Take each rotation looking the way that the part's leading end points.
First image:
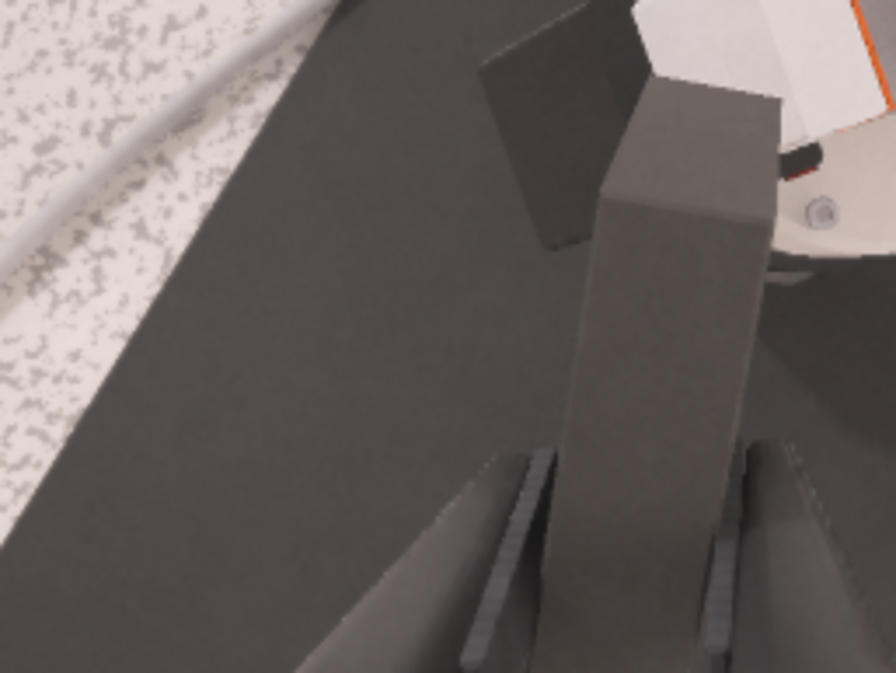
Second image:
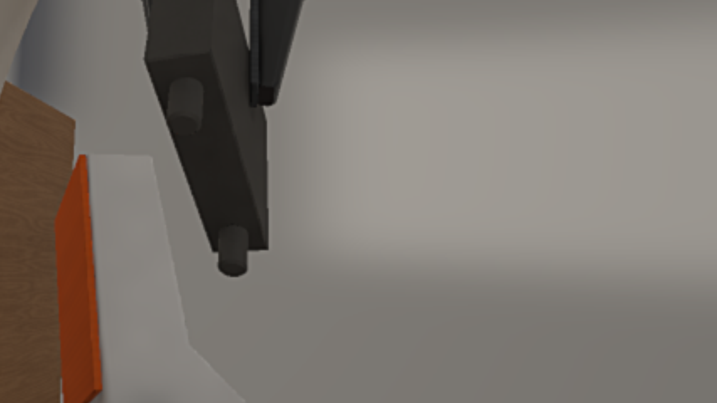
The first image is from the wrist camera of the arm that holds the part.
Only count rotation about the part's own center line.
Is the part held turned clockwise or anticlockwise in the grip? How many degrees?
Clockwise, 13°
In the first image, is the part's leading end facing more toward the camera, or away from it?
Away
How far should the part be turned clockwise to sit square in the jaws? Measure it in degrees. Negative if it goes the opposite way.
-13
